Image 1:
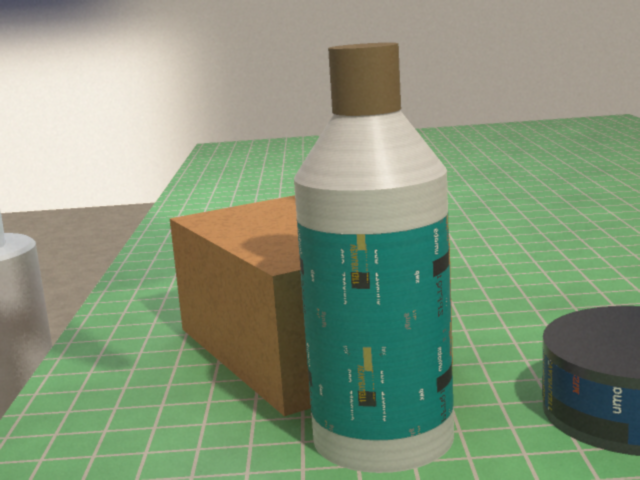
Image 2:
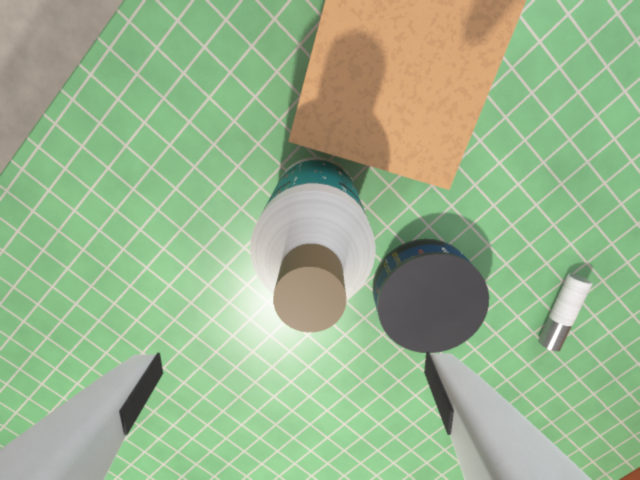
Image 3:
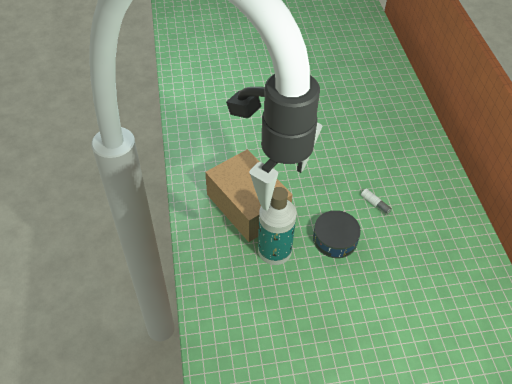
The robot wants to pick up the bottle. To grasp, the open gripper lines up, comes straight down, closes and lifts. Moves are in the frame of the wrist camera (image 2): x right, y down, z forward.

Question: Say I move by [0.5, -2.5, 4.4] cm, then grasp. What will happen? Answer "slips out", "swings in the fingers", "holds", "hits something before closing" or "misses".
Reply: holds

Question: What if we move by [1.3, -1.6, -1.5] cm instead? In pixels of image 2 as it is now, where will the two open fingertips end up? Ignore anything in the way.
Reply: [187, 323] and [484, 322]

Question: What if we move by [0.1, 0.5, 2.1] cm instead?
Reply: [187, 359] and [413, 359]

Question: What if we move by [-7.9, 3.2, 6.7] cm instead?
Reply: [57, 386] and [231, 385]

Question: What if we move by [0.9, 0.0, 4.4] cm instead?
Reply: [222, 332] and [419, 331]
